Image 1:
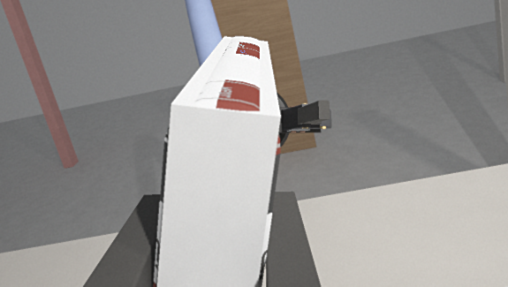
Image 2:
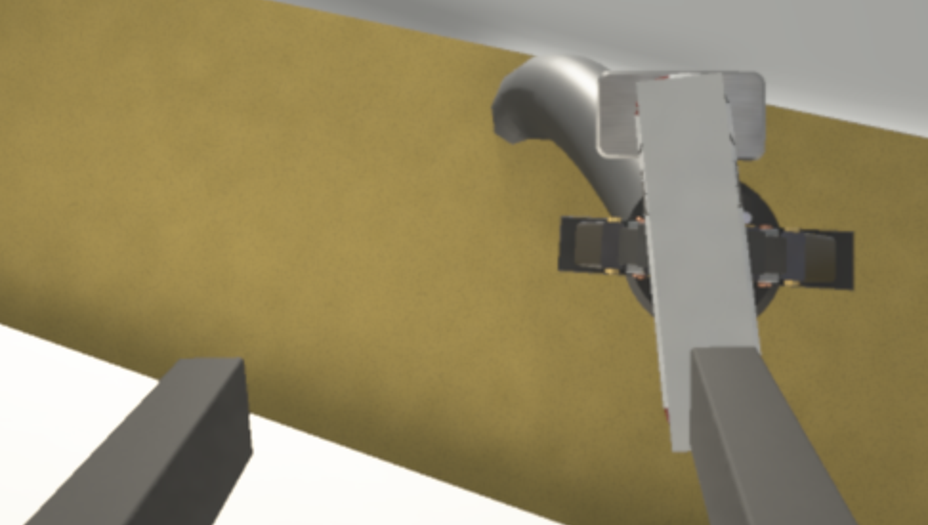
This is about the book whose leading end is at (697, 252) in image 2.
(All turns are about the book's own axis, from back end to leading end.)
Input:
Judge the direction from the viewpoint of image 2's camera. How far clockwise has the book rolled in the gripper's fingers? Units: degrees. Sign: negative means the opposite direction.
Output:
-8

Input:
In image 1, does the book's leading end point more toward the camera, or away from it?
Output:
Away

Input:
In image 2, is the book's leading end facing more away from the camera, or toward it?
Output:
Toward
